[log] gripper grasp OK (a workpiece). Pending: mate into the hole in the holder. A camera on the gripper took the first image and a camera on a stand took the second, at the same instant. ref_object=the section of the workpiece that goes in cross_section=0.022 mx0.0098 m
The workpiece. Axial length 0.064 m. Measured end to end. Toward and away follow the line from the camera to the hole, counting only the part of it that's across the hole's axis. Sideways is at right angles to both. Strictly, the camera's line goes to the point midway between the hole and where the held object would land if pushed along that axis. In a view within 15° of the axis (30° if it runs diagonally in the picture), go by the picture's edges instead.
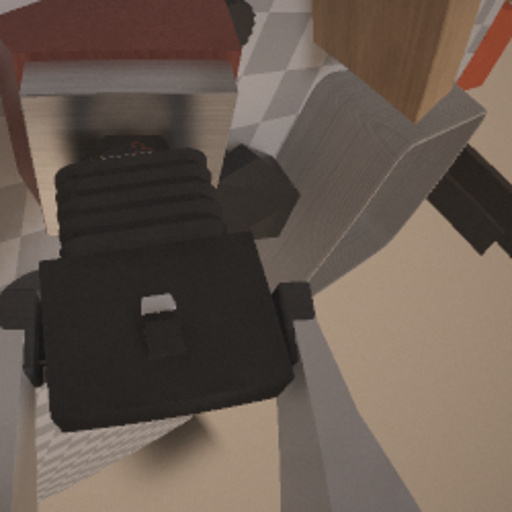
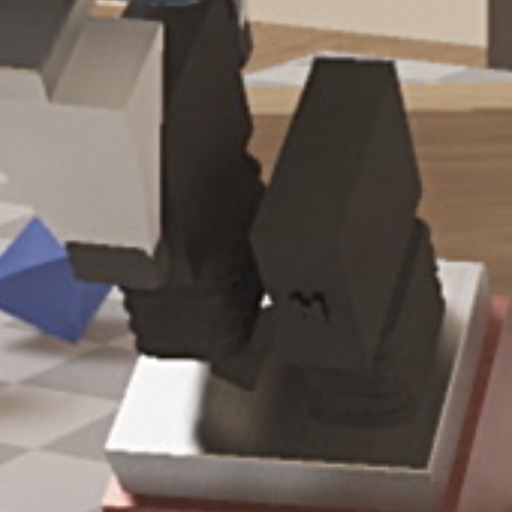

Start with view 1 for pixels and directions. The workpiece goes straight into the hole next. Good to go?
No. Tilt the workpiece's back end 6° to the left, pivoting on its tip. Turn it 3° clockwise, as seen from its back end. Shift the workpiece 1.9 mm to the right and 3.4 mm away from the viewer. Then slide it straight in.
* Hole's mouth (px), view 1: (132,148)
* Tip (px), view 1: (124,147)
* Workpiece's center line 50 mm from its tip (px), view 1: (160,339)
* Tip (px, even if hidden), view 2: (220,342)
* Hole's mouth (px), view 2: (244,344)
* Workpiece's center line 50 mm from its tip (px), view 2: (164,123)
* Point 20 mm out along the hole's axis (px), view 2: (220,271)
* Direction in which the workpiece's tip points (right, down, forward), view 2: [0.01, 0.72, 0.69]
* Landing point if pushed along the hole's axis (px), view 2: (224,351)
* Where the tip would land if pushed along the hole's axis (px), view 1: (124,139)
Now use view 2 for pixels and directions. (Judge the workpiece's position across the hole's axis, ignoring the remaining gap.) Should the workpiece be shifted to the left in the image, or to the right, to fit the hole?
It should be shifted to the right.
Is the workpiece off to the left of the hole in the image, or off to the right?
It's off to the left.
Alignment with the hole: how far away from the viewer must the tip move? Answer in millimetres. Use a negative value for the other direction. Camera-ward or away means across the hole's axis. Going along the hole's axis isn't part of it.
0.2
